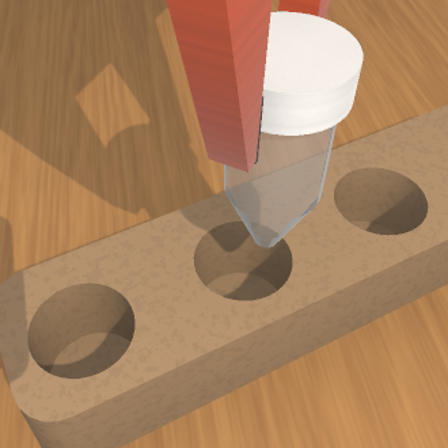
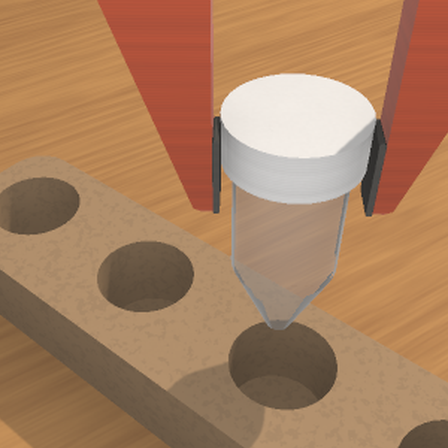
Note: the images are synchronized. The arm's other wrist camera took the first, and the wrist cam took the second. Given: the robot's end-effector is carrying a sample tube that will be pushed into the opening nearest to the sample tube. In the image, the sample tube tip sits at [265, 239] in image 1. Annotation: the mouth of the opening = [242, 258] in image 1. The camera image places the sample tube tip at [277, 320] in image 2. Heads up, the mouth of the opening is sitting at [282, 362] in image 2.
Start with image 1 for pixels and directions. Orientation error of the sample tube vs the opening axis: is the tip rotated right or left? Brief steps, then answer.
Tip at [265, 239]
50 mm back along its center line: [286, 74]
If it were straight, that would be at [279, 74]
The difference has a component of 6.9 px right
At about 5.29 px/mm, that's 6.9 / 5.29 = 1.3 mm
Its tail end leans asin(1.3 / 50) = 1° that way, so its tip points left
Answer: left
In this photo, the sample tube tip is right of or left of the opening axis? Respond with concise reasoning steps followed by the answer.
Tip at [265, 239], opening at [242, 258]
Gap along the axis ≈ 9.1 mm
Pushed straight in, it lands at [264, 260]
Its miss has a component of 21.2 px right
Scale that way ≈ 3.85 px/mm
Offset = 21.2 / 3.85 = 5.5 mm
Answer: right
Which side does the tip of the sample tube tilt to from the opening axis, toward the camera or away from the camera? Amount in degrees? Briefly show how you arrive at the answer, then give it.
If it were straight, the sample tube would be seen about 39° from end-on
It's seen about 39° from end-on
Its tail end leans 39 - 39 = 0°
Answer: 0°
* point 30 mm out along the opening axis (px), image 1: [246, 178]
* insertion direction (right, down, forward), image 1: [0.04, 0.70, 0.71]
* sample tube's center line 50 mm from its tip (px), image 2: [295, 139]
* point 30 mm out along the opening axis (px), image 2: [294, 276]
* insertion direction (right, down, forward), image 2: [0.00, 0.69, 0.73]
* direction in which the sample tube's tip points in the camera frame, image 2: [0.01, 0.70, 0.71]
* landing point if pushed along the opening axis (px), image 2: [275, 344]
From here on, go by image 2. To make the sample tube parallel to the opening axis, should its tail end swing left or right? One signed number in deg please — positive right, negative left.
1
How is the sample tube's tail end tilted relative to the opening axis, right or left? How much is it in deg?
left, 1°
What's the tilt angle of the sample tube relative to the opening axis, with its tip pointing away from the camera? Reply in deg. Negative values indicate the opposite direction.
-1
